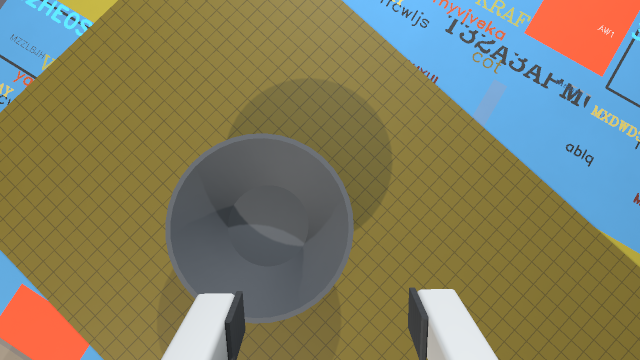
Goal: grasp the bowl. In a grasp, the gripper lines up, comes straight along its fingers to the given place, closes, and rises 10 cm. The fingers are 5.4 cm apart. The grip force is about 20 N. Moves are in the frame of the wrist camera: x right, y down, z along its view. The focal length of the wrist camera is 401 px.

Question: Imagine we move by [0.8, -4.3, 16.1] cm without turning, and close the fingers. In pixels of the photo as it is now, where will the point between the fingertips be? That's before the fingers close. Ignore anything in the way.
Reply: [334, 178]

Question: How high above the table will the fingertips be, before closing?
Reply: 3.4 cm

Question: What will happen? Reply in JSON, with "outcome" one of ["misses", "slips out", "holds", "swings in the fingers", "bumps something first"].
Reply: {"outcome": "swings in the fingers"}

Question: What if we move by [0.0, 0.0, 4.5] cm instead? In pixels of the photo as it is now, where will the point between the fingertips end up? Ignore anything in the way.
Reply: [324, 275]

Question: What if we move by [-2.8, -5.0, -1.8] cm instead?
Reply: [228, 152]

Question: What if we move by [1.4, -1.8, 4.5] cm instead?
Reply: [356, 235]

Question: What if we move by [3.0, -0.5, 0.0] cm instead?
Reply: [418, 294]
